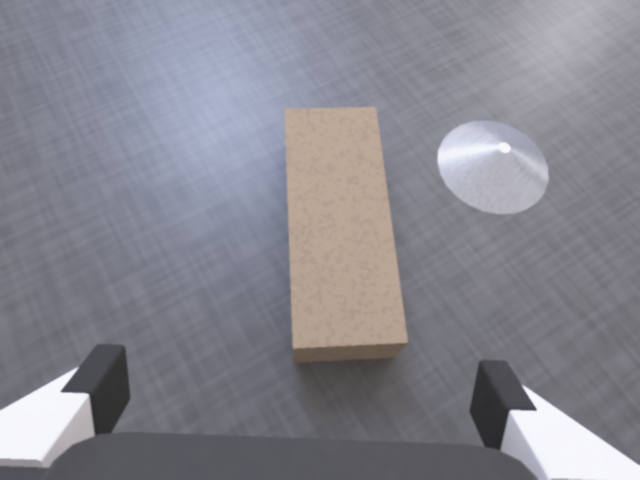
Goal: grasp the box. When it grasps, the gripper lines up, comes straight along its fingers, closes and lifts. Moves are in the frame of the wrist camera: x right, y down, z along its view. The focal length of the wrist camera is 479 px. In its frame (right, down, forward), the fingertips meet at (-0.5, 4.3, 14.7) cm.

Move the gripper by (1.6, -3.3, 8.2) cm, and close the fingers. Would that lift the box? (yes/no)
yes

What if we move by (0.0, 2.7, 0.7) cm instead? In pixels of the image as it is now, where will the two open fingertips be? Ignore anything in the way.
(137, 452) and (466, 464)

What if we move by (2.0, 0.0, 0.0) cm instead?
(192, 372) and (536, 386)
